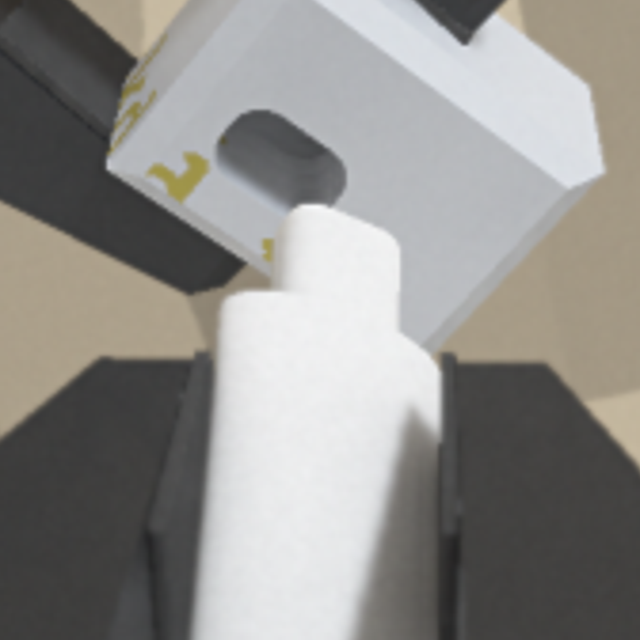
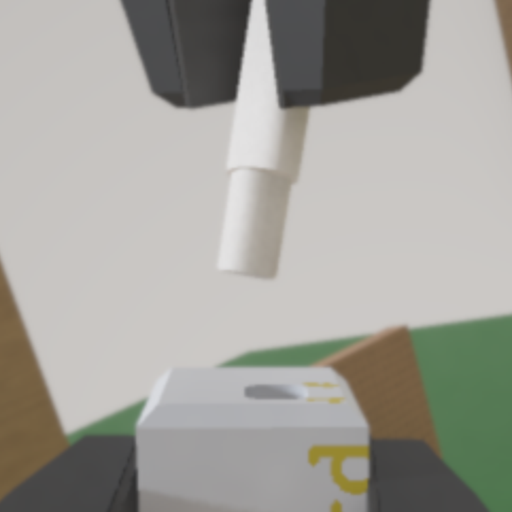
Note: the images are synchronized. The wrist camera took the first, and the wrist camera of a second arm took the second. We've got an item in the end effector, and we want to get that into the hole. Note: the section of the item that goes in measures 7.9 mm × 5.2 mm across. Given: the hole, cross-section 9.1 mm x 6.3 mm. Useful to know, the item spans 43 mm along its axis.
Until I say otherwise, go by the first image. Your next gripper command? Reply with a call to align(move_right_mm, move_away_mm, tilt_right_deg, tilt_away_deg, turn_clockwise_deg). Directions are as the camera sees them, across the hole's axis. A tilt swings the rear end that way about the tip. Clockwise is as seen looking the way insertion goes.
align(-3.9, 0.6, 0, -12, 11)
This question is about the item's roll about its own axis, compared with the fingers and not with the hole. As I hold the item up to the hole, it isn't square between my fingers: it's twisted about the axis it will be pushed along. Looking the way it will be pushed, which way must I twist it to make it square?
Counterclockwise
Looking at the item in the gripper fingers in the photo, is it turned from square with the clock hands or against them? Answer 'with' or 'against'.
with
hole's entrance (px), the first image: (281, 166)
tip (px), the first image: (337, 243)
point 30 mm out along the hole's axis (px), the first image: (263, 408)
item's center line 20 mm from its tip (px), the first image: (326, 469)
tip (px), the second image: (246, 274)
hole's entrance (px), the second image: (275, 391)
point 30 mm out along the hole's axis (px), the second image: (272, 70)
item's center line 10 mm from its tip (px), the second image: (262, 172)
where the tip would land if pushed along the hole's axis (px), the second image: (248, 386)
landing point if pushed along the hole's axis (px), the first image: (339, 163)
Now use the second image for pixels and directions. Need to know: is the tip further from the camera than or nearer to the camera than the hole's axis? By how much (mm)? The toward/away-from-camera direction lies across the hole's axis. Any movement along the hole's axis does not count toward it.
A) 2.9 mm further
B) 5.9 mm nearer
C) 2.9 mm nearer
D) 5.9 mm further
A
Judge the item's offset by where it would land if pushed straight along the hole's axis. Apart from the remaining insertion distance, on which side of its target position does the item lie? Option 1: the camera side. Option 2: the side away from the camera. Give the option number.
2
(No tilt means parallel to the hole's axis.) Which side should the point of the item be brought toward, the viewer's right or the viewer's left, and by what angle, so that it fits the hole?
The viewer's right, 10.0°
